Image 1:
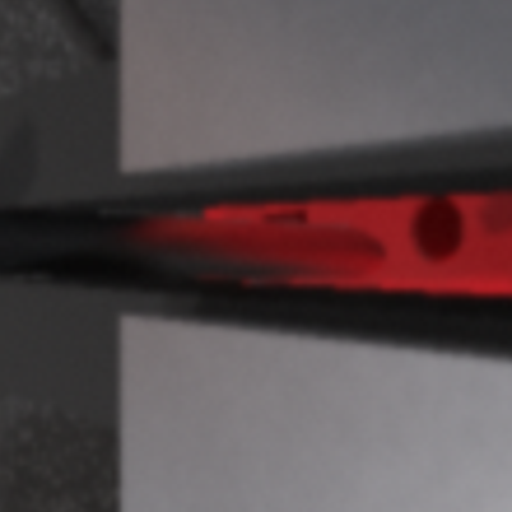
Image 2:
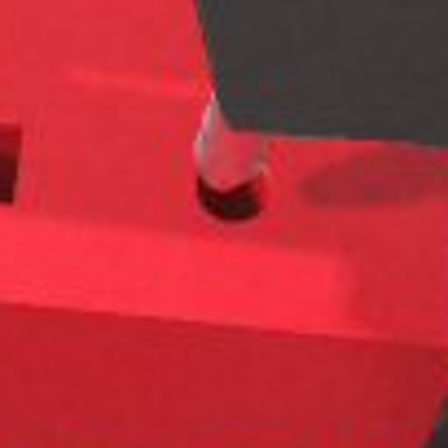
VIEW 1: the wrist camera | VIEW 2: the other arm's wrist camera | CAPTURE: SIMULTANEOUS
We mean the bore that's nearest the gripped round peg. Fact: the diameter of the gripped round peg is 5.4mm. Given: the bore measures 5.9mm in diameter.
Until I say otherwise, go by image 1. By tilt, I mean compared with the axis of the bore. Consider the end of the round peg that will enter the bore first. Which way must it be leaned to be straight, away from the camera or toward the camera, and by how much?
Toward the camera, 5.3°

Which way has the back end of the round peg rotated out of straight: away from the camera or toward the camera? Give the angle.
Toward the camera, 5.3°

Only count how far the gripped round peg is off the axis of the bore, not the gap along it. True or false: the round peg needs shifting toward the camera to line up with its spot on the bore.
True

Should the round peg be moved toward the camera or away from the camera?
toward the camera

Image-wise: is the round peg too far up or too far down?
Too far down

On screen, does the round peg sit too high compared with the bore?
No
